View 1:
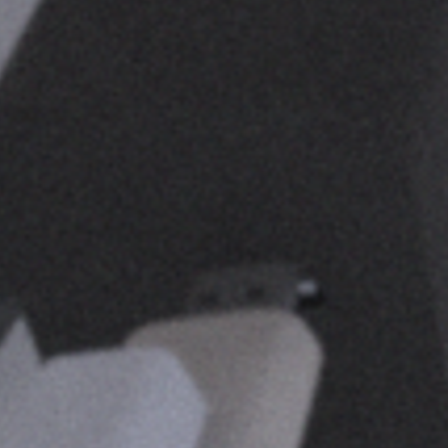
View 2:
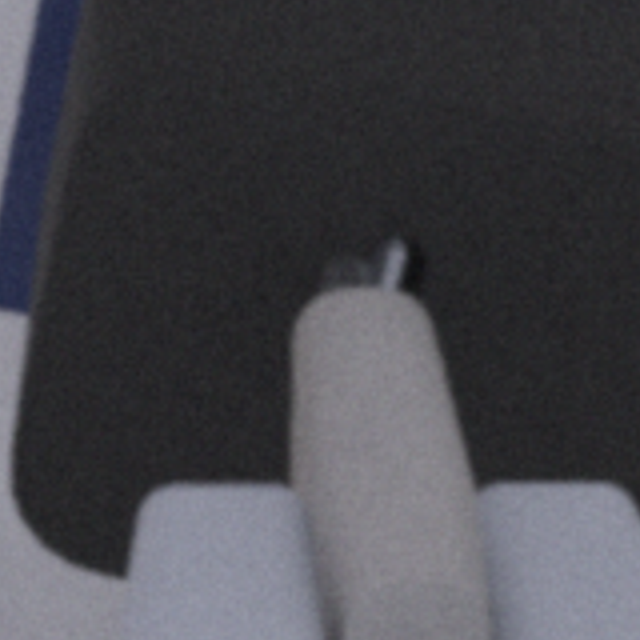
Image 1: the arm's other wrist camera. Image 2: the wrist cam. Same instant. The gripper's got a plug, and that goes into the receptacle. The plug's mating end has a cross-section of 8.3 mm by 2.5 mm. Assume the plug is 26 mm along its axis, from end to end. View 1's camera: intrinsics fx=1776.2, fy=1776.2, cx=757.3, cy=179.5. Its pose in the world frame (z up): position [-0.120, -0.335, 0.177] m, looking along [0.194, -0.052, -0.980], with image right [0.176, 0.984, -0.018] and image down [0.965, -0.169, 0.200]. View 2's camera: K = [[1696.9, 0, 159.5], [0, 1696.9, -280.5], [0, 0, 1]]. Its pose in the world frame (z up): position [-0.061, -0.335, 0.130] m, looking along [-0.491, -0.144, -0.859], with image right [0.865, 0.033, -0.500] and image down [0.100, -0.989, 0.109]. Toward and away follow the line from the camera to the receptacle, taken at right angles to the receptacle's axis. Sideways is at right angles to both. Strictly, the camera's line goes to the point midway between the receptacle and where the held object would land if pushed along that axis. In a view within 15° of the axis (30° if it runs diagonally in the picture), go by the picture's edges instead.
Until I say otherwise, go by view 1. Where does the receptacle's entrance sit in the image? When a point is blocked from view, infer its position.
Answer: (267, 294)
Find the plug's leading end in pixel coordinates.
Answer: (248, 276)
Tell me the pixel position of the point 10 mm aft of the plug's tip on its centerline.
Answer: (215, 378)
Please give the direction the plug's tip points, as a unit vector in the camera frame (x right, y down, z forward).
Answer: [0.02, -0.67, 0.74]
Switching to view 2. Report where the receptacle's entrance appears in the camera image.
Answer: (386, 312)
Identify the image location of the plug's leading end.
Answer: (345, 323)
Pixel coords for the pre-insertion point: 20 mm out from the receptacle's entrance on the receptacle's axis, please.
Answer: (447, 586)
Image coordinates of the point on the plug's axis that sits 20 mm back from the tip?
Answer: (395, 599)
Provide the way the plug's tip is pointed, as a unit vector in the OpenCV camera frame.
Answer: [0.00, -0.24, 0.97]
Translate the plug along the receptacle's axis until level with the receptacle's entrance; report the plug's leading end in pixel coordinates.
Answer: (344, 321)
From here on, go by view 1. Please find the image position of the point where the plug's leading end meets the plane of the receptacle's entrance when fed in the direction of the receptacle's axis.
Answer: (249, 274)
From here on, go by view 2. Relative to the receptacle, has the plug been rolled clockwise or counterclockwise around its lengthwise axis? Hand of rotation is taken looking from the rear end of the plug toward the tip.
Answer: counterclockwise
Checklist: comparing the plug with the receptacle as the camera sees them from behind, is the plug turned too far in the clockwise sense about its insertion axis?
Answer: No
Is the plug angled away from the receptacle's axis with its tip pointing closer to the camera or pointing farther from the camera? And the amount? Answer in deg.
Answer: 0.0°
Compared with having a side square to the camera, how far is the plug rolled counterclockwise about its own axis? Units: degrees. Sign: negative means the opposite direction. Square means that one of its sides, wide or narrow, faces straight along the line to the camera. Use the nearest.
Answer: -10.2
